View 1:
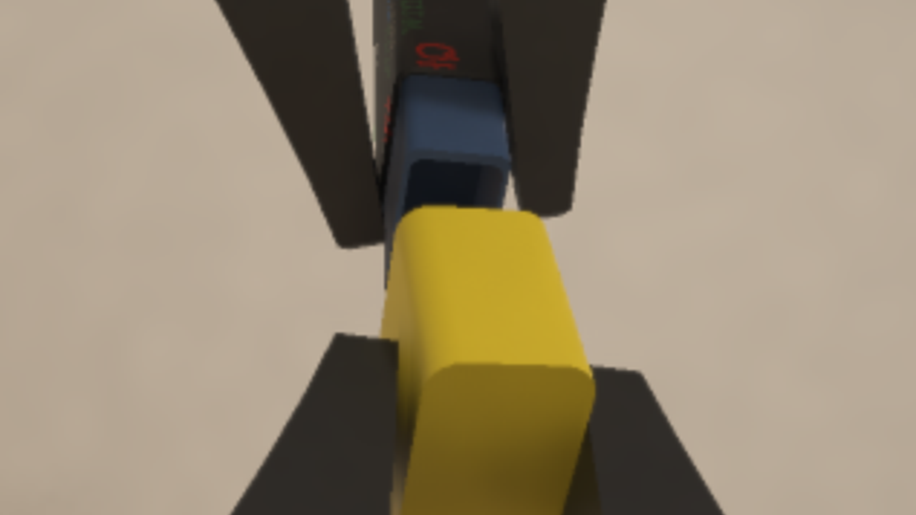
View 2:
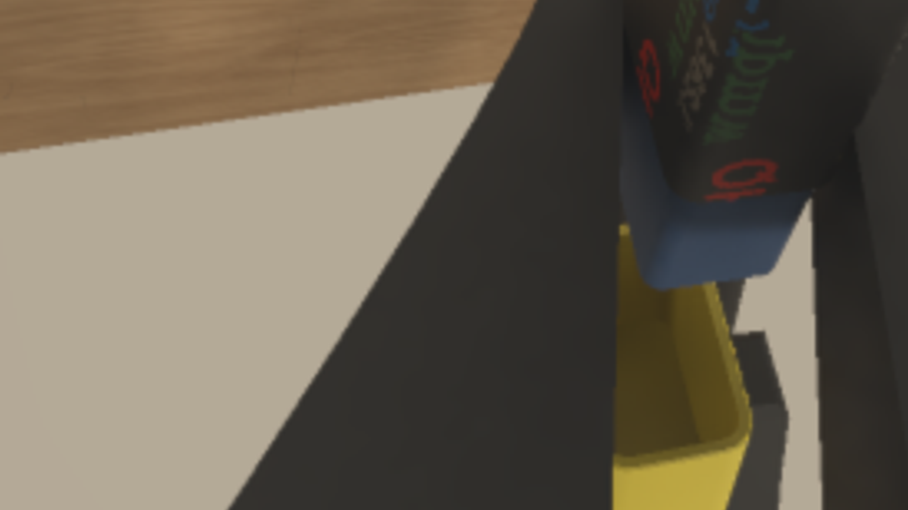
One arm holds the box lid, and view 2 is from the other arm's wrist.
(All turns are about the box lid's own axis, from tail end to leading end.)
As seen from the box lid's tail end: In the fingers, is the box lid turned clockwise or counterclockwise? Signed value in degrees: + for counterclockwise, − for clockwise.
0
